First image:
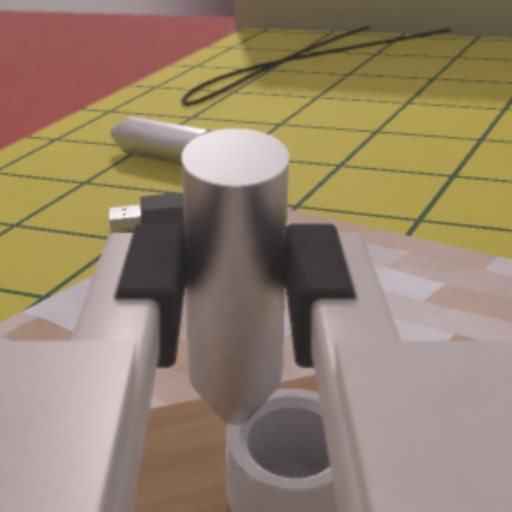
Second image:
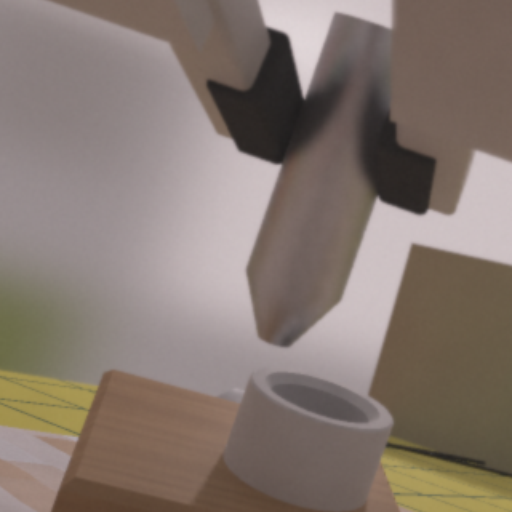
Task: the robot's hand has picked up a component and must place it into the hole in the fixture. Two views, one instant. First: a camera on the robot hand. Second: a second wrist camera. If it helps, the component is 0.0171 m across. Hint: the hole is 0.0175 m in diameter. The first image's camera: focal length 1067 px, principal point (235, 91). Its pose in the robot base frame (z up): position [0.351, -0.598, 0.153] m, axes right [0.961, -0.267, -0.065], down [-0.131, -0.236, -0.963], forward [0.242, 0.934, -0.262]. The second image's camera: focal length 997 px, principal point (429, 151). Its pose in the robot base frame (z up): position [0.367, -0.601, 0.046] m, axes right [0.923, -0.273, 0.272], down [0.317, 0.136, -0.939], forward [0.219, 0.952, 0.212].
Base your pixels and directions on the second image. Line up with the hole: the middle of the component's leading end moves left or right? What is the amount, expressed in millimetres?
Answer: right, 10.9 mm
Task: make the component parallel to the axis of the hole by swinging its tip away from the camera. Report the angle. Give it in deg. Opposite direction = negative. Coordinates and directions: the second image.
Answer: 0.0
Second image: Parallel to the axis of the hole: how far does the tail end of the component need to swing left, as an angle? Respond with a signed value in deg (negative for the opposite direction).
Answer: 0.0
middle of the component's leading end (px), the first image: (235, 413)
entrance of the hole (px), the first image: (293, 435)
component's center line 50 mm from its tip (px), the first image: (235, 186)
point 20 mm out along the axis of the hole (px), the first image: (296, 354)
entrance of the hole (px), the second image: (322, 396)
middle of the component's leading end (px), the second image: (274, 340)
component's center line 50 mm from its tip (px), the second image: (370, 62)
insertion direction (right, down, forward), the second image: [-0.33, 0.94, 0.02]
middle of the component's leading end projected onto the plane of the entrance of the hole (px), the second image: (262, 375)
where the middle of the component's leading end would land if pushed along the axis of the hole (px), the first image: (235, 437)
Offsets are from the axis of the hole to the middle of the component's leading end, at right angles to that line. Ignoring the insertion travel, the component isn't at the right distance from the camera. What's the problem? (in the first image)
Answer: It's too close to the camera.
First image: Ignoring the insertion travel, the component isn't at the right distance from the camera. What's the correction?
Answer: Move it farther from the camera.
